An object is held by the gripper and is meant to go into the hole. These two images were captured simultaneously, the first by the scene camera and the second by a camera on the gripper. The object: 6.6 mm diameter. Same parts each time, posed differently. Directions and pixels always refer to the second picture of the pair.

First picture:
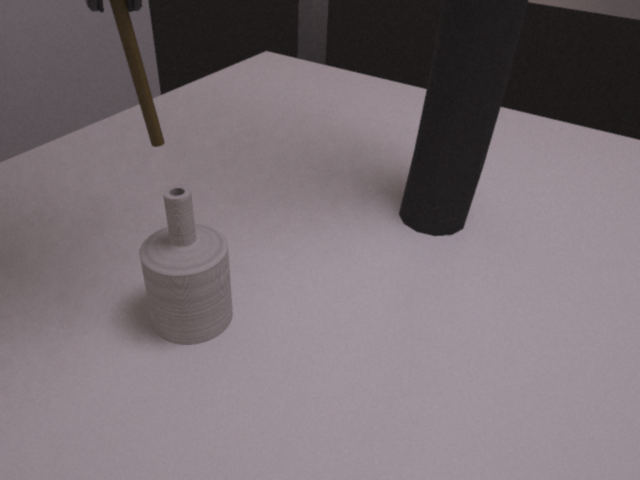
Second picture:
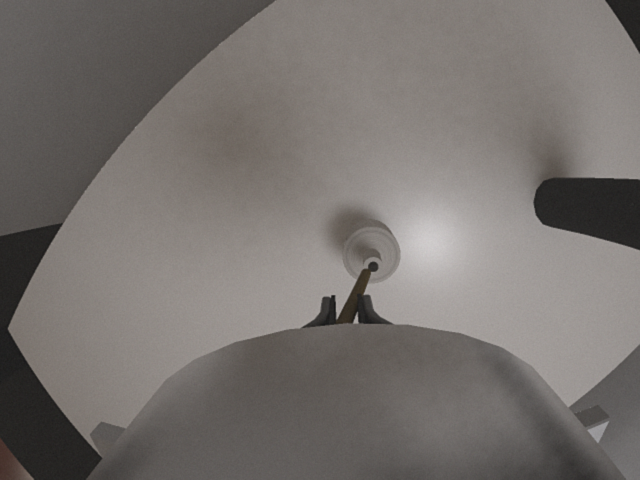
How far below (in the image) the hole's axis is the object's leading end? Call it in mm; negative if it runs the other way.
-3
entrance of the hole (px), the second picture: (373, 266)
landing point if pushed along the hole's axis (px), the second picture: (365, 262)

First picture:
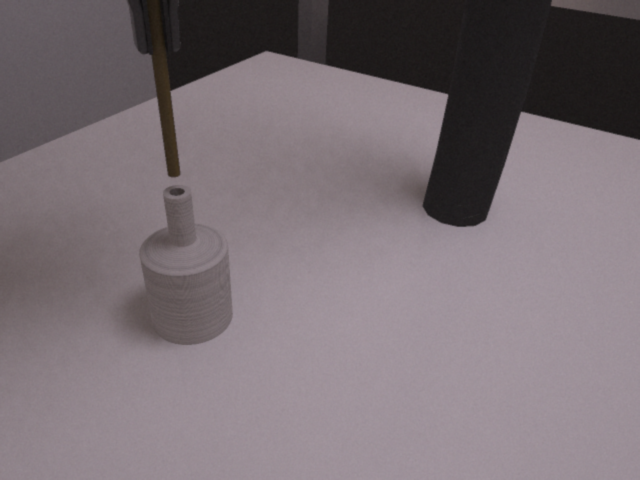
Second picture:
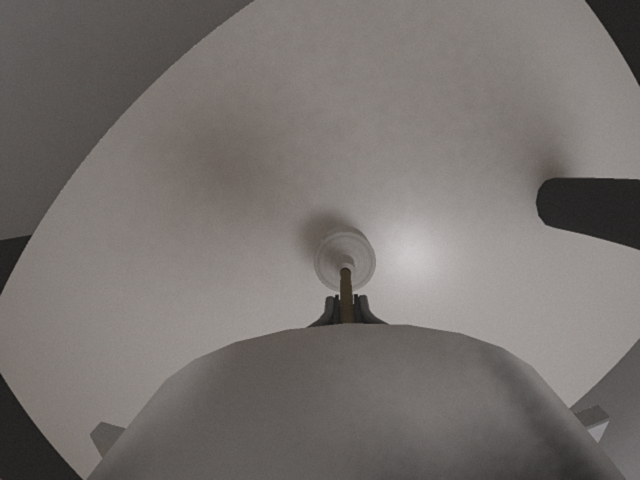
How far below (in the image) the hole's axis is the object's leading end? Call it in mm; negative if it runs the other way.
-2
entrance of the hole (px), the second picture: (345, 273)
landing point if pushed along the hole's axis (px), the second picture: (345, 270)

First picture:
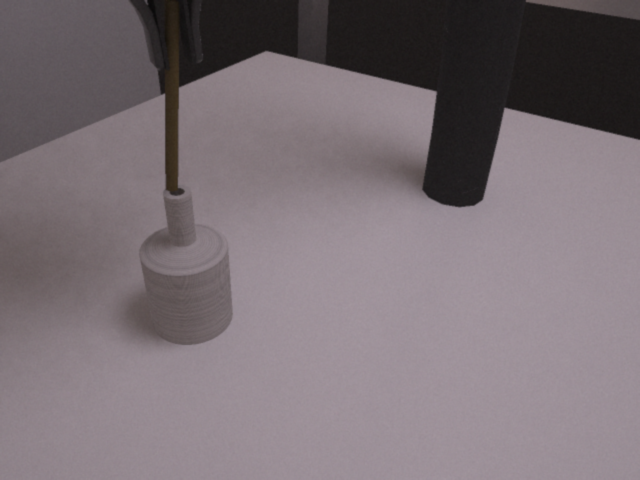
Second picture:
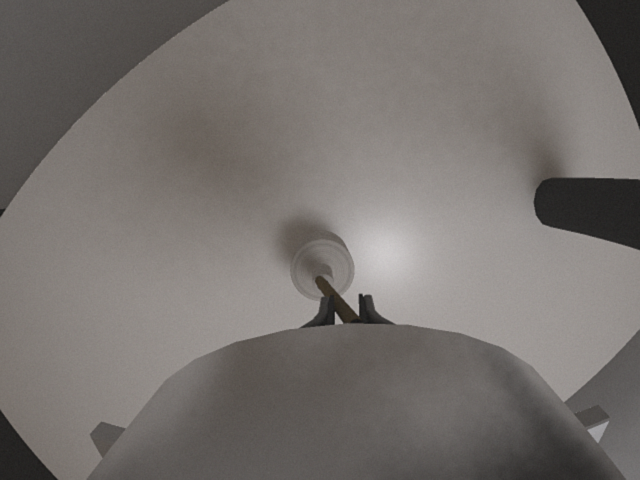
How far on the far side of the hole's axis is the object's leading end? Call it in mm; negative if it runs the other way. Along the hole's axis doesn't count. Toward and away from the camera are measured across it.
-3
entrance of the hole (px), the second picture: (323, 285)
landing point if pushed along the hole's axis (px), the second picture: (320, 280)

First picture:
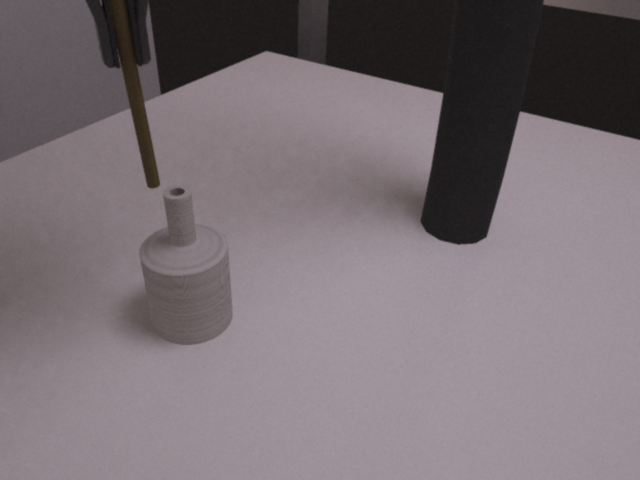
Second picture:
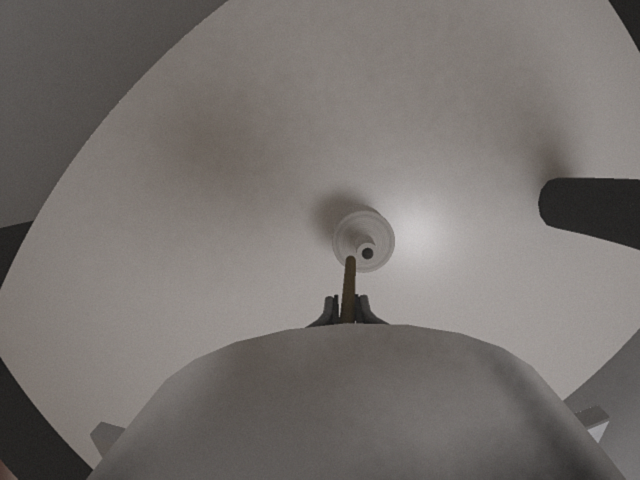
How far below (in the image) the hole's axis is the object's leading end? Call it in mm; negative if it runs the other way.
3
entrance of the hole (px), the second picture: (367, 253)
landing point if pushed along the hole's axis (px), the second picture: (350, 257)

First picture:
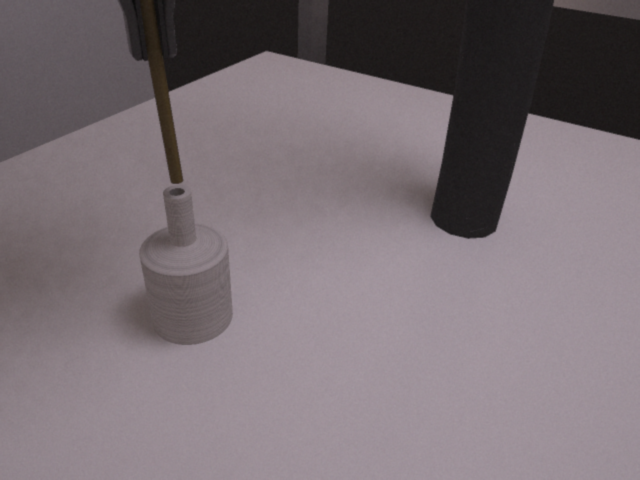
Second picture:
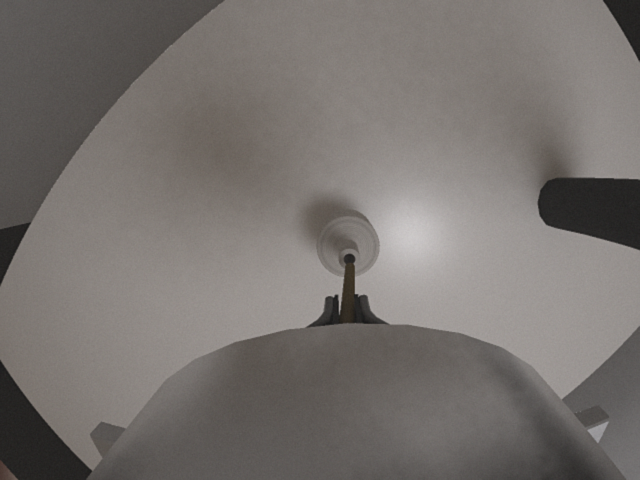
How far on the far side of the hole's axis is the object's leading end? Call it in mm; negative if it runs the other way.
3
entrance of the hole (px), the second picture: (349, 259)
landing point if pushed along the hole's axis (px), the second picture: (349, 264)

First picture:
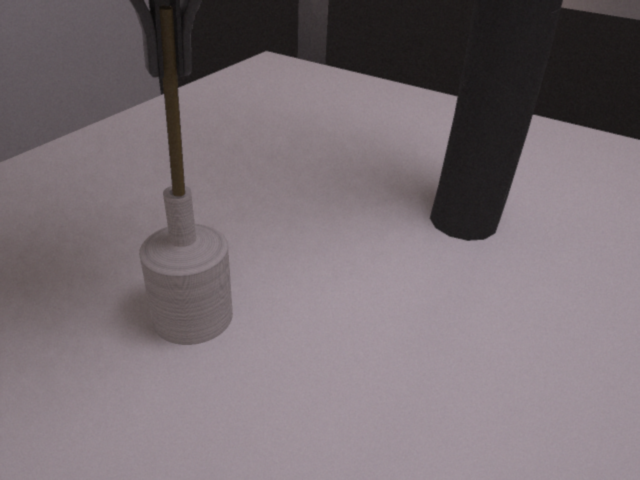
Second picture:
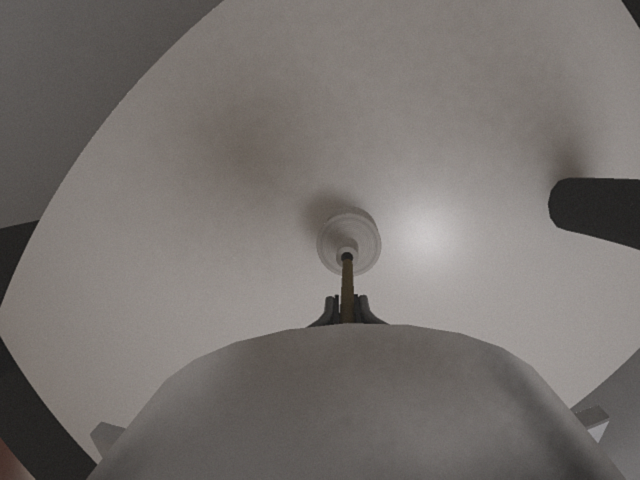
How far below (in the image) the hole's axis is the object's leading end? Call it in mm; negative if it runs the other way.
4
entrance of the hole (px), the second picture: (347, 257)
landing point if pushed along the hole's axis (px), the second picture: (347, 263)
